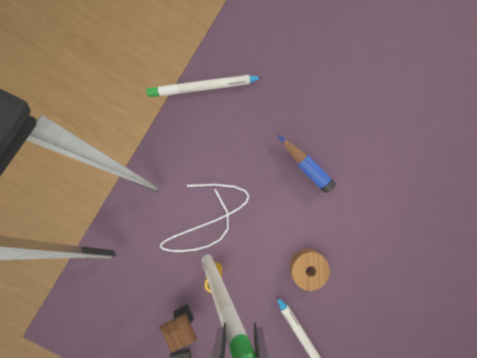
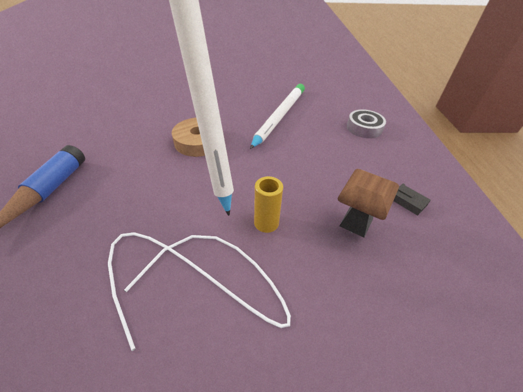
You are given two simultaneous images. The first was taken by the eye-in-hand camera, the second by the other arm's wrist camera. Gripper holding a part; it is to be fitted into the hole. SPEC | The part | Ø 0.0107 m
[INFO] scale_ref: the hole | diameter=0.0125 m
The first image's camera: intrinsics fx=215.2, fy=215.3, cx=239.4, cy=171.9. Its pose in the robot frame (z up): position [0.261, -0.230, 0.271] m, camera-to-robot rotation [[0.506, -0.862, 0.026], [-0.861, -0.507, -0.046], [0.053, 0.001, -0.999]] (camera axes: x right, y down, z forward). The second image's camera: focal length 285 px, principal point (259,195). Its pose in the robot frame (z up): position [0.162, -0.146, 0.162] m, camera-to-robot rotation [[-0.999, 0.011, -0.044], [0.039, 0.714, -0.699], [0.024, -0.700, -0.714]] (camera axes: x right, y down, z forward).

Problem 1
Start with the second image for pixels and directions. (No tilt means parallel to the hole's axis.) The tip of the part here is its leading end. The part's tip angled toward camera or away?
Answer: toward
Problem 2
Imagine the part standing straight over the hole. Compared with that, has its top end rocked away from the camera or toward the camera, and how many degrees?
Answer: Away from the camera, 12 degrees.
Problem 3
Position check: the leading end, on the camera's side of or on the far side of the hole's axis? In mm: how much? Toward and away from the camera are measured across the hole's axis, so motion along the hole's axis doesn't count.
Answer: Camera's side, 25 mm
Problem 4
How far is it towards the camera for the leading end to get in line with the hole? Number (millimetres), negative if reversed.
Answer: -25
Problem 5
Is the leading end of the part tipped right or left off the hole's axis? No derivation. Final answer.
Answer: Right
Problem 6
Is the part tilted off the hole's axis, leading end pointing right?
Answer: Yes
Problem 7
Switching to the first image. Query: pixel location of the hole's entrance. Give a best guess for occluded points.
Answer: (212,284)
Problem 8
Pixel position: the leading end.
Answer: (204,254)
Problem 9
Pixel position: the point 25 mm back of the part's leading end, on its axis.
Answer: (208,263)
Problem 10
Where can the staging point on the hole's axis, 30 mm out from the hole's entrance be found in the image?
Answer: (210,301)
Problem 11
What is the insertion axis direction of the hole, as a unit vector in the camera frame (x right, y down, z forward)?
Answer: [-0.05, 0.00, 1.00]
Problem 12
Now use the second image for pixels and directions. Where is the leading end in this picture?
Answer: (228,215)
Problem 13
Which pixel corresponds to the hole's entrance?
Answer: (269,185)
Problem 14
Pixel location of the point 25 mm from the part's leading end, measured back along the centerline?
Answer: (220,177)
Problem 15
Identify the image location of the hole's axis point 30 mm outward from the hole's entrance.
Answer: (271,146)
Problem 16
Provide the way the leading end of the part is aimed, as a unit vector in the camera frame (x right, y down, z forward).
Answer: [0.11, 0.83, 0.55]
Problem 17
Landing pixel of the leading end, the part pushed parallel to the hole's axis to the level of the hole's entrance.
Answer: (228,215)
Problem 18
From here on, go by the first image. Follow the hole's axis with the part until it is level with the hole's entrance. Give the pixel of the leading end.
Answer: (204,253)
